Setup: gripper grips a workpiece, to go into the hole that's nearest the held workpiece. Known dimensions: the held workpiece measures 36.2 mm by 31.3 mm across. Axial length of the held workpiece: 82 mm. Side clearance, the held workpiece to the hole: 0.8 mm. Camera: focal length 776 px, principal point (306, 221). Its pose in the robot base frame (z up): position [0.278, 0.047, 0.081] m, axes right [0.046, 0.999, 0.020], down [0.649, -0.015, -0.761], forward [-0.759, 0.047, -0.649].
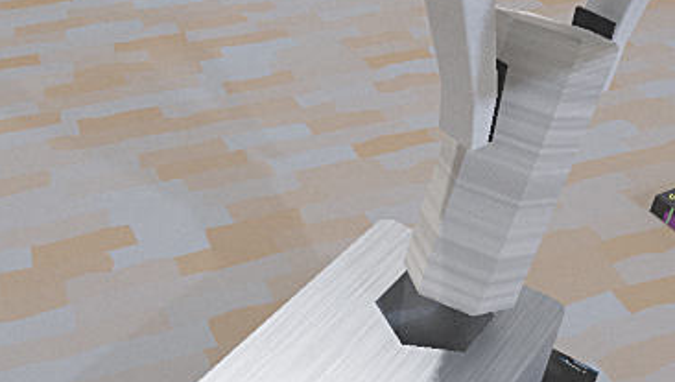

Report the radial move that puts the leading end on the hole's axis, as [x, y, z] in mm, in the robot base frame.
[0.2, -5.7, 0.0]
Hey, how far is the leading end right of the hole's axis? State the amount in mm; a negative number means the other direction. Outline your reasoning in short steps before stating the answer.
Leading end at (456, 287), hole at (434, 308)
Gap along the axis ≈ 9.4 mm
Pushed straight in, it lands at (452, 307)
Its miss has a component of 17.2 px right
Scale that way ≈ 3.21 px/mm
Offset = 17.2 / 3.21 = 5.4 mm
Answer: 5.4
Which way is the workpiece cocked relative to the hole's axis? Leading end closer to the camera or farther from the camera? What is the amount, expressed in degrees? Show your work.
If it were straight, the workpiece would be seen about 46° from end-on
It's seen about 66° from end-on
Its rear end leans 66 - 46 = 20° farther from the camera, so its leading end points closer to the camera
Answer: closer, 20 degrees
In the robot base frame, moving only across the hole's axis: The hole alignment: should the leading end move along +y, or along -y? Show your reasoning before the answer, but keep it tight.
Move right ≈ -5.3 mm, along [0.31, 0.95, 0.00]
Move farther from the camera ≈ -2.0 mm, along [-0.95, 0.31, 0.00]
y: -5.3 × 0.95 + -2.0 × 0.31 = -5.7 mm
Answer: -y
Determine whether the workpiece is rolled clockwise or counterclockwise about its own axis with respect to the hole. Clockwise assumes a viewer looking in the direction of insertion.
clockwise
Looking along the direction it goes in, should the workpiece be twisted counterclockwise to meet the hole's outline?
Yes.
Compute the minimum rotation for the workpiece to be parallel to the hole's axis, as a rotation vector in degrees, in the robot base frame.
[14, 16, 0]
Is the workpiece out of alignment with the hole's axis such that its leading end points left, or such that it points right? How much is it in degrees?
left, 8 degrees
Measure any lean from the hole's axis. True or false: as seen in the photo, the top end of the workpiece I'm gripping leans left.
False
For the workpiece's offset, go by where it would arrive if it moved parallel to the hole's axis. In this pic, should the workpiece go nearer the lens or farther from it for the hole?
Nearer
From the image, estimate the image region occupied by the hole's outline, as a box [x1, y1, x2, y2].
[377, 270, 491, 351]
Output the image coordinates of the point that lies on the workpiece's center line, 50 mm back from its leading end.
(512, 136)
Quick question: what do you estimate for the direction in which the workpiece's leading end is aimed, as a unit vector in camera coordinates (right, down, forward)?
[-0.24, 0.89, 0.39]
